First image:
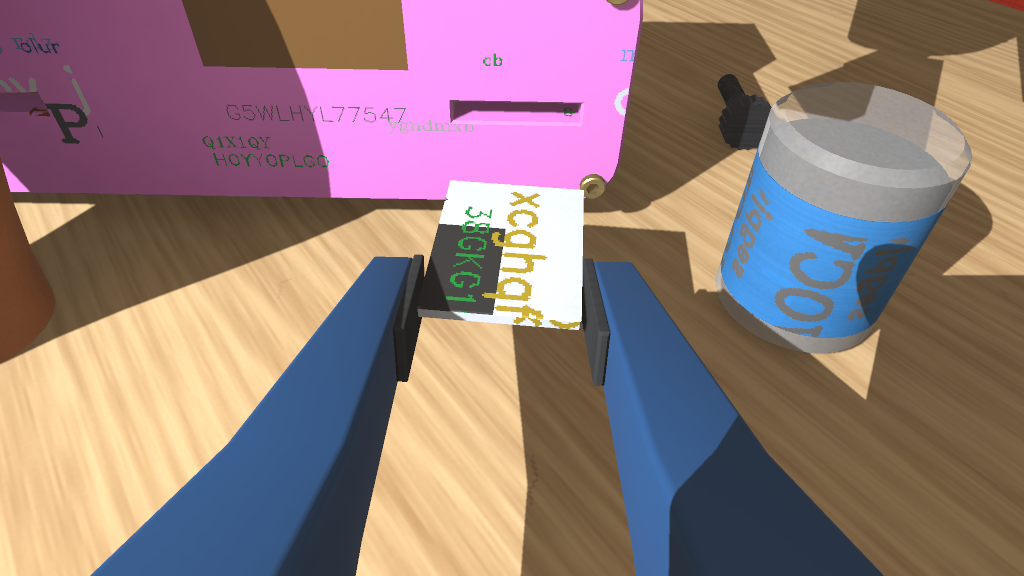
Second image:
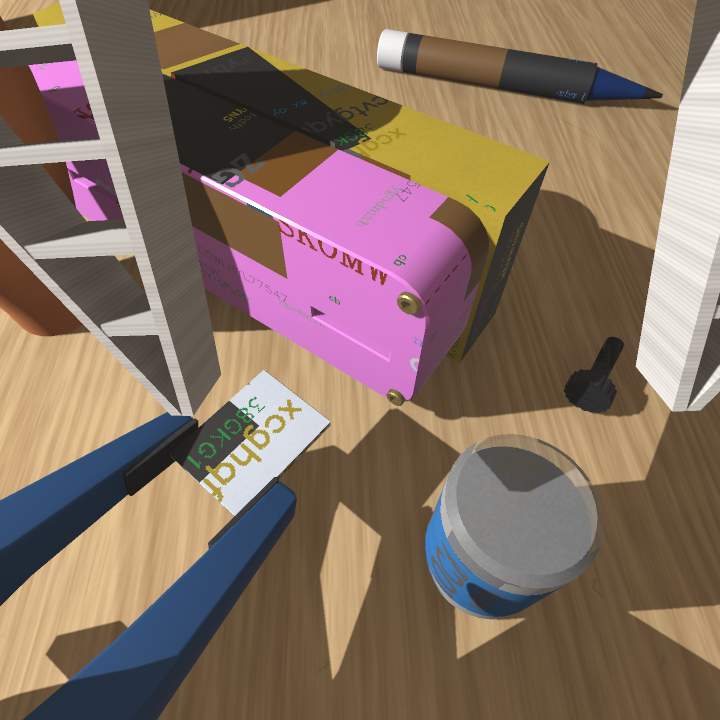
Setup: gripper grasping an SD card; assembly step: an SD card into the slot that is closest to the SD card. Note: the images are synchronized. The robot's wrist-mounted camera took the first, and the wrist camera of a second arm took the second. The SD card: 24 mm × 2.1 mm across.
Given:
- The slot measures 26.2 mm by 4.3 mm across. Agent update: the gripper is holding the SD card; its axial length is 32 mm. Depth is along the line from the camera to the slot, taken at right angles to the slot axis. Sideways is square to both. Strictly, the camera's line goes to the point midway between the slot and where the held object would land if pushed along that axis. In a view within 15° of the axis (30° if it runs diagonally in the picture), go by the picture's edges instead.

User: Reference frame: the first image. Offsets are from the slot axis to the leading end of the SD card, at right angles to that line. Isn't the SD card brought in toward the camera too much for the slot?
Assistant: No
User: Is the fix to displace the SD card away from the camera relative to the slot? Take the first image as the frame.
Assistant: No
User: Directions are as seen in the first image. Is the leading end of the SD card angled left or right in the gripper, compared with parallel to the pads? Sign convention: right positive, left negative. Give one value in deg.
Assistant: +5
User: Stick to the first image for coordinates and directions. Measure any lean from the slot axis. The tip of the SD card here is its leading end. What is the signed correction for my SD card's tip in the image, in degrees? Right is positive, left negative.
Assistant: -5°
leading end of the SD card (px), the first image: x=516, y=189
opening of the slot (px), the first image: x=516, y=113
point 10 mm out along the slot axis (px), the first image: x=516, y=139
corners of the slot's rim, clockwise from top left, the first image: x=452, y=102, x=581, y=105, x=579, y=123, x=453, y=121
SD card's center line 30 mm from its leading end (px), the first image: x=499, y=309
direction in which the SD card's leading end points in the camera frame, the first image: [0.09, -0.70, 0.71]
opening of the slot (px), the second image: x=349, y=333
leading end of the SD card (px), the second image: x=296, y=396
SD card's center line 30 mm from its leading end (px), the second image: x=209, y=480
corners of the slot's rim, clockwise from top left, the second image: x=312, y=307, x=388, y=351, x=387, y=360, x=313, y=317
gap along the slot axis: 2.37 cm
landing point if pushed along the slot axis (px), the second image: x=349, y=337
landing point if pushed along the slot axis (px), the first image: x=516, y=121
